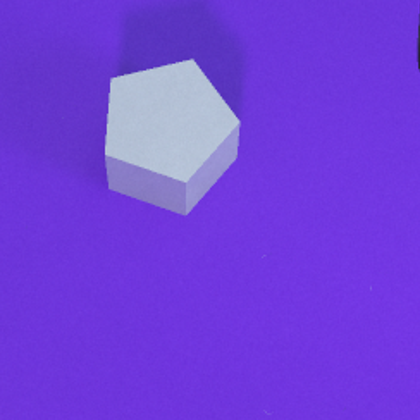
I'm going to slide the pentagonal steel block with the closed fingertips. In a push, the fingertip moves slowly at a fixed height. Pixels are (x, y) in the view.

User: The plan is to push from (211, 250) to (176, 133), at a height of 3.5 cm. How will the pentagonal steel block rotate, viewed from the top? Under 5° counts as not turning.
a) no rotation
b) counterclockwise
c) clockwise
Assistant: a
